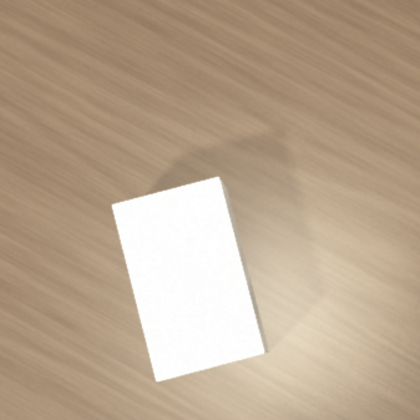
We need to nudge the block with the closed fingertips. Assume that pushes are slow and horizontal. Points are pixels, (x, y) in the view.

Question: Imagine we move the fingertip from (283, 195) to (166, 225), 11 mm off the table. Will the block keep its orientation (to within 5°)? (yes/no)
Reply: no
